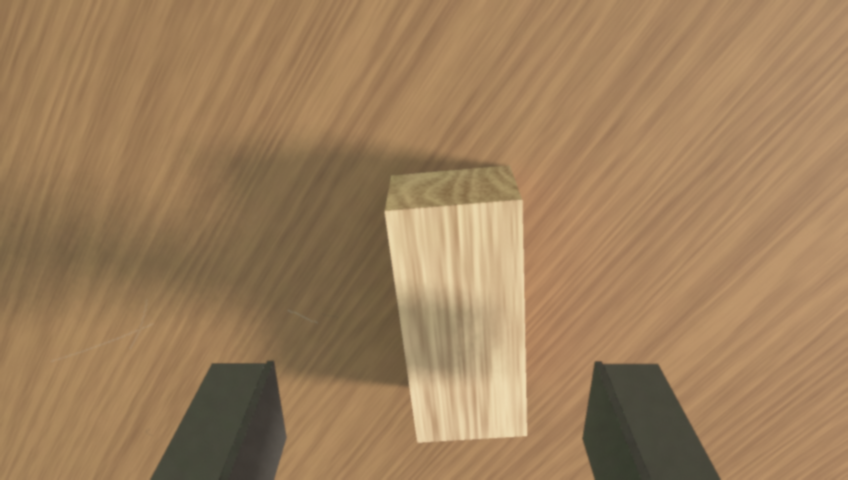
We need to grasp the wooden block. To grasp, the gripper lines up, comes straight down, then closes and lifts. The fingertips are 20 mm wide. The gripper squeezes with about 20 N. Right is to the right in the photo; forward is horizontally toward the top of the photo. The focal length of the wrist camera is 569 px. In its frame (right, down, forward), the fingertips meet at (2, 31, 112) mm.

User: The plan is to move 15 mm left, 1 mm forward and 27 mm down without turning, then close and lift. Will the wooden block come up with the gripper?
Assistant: No

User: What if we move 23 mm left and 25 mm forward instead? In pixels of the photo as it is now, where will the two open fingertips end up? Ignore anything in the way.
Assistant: (135, 291) and (473, 291)
